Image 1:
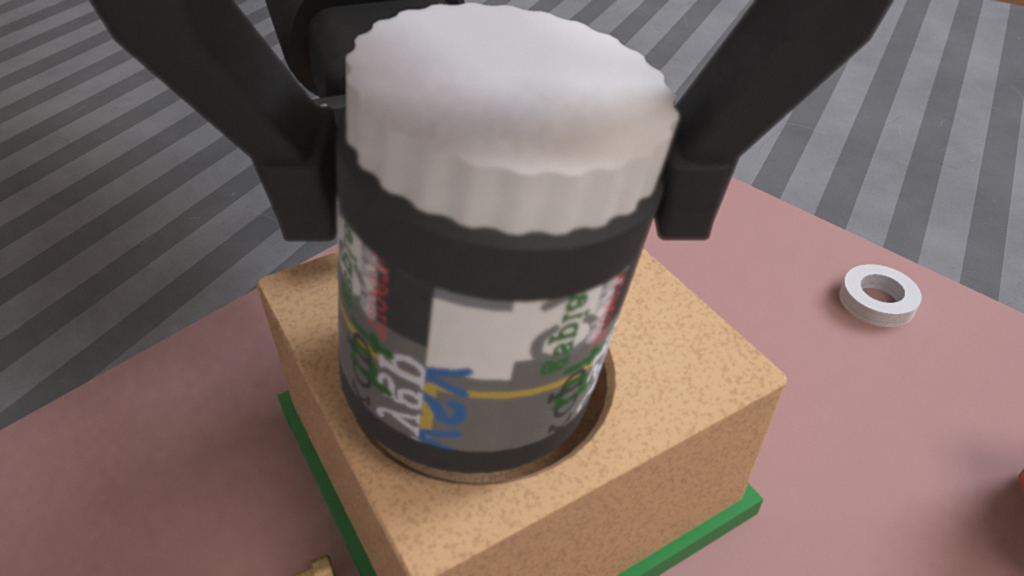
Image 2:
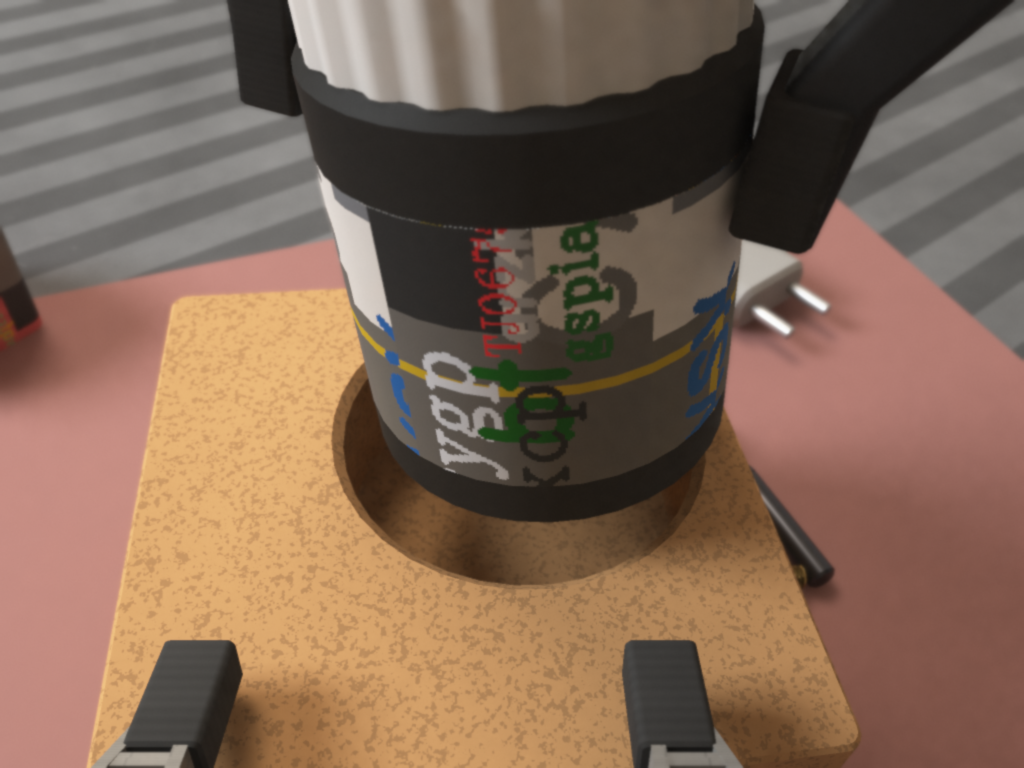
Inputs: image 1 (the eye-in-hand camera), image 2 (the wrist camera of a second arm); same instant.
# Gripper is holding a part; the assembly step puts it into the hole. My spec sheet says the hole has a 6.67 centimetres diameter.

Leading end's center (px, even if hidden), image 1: (466,369)
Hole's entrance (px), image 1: (482,369)
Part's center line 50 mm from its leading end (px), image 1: (492,217)
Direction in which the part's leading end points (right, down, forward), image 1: [-0.15, 0.72, 0.68]
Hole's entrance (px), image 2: (520,426)
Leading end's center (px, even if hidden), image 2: (549,396)
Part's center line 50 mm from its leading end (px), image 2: (533,153)
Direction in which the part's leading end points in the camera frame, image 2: [0.08, 0.74, 0.66]
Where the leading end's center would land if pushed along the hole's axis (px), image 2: (547,416)
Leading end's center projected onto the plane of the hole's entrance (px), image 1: (467,383)

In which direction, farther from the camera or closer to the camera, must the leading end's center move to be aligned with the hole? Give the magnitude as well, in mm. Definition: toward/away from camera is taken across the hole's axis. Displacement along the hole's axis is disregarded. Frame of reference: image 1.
Farther, 4.5 mm

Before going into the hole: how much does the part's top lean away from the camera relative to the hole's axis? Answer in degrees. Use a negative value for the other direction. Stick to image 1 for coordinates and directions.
-1.2

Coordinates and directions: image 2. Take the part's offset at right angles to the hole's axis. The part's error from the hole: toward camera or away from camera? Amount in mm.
Away from camera, 3.5 mm.

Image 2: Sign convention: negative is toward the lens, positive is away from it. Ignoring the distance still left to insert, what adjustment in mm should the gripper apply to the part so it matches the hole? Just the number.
-3.5
